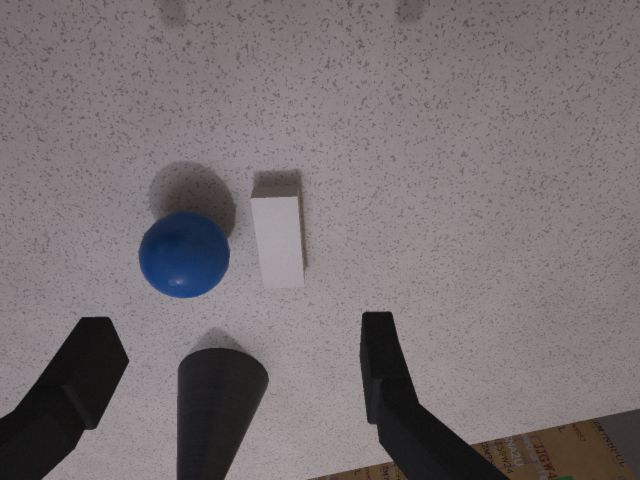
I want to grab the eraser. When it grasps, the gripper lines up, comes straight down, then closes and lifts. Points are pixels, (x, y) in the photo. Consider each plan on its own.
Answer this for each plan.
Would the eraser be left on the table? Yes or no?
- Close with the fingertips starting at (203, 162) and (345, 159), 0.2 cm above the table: Yes
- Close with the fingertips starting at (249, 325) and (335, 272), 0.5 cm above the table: Yes
